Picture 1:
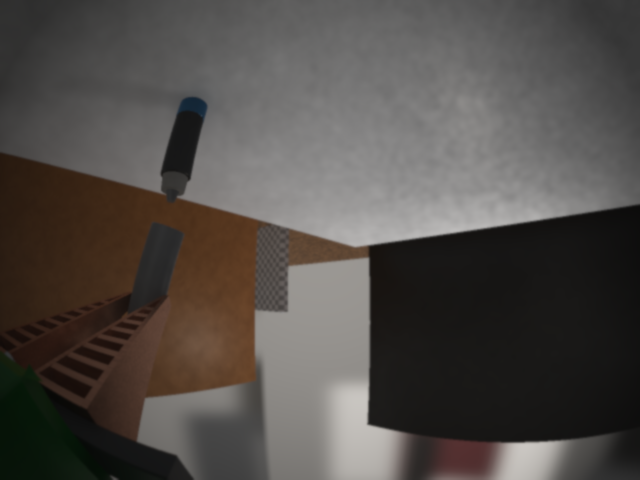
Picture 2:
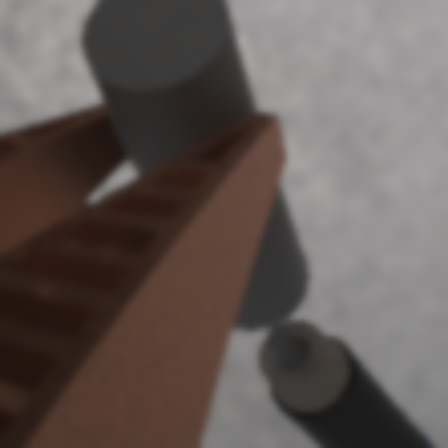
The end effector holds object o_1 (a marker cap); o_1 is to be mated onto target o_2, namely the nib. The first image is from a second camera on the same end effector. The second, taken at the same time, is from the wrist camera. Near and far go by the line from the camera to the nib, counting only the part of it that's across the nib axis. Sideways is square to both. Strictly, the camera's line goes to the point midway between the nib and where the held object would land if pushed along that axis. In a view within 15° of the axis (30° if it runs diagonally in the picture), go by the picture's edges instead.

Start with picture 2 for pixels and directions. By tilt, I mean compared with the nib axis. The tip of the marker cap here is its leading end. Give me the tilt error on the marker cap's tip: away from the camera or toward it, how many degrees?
Away from the camera, 12°
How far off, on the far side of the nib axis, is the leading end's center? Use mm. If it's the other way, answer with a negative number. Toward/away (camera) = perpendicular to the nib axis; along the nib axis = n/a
0.8
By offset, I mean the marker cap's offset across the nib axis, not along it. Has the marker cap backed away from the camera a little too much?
Yes
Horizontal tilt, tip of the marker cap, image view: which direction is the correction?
Right
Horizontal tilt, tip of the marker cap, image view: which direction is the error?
Left
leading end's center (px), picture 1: [168, 228]
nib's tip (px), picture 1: [170, 201]
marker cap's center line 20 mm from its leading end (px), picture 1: [156, 266]
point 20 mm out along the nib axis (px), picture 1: [165, 241]
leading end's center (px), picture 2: [253, 278]
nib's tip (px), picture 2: [277, 336]
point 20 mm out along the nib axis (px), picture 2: [219, 268]
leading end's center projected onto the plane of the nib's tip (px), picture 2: [288, 321]
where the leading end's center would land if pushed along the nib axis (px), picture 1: [172, 203]
